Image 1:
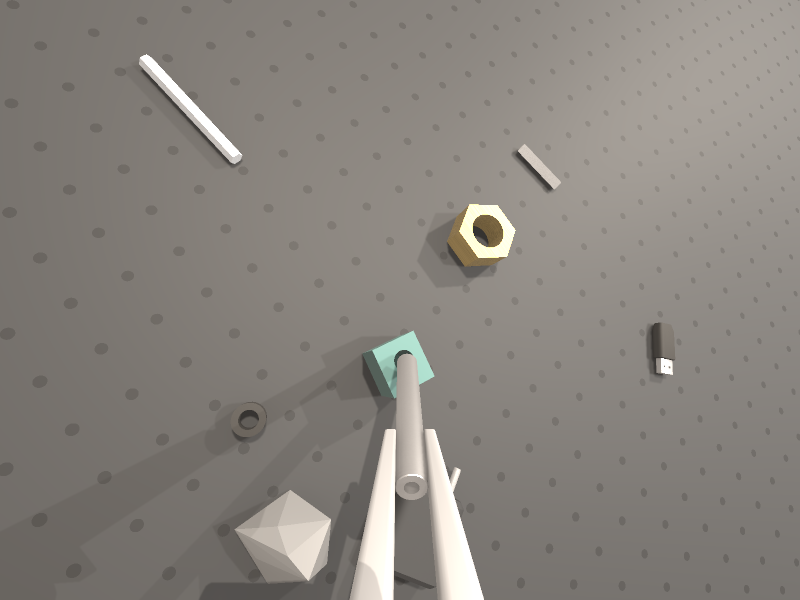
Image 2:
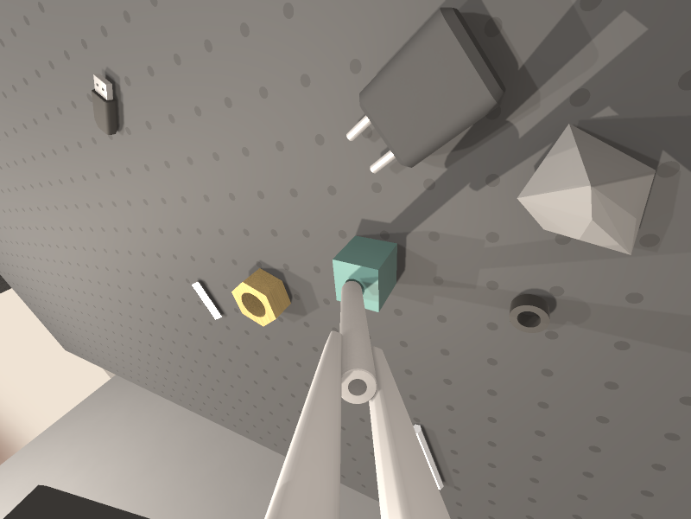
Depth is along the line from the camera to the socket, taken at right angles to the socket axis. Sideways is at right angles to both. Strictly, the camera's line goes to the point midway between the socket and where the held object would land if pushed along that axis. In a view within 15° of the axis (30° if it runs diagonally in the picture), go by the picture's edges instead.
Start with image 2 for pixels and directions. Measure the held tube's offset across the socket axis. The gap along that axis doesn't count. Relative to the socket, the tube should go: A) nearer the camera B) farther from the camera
B
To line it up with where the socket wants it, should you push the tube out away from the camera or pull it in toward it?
Push out
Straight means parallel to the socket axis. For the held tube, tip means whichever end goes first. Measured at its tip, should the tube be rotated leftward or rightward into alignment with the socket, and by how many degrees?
Rightward, 12°
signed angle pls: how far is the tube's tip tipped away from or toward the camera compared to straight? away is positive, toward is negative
+33°
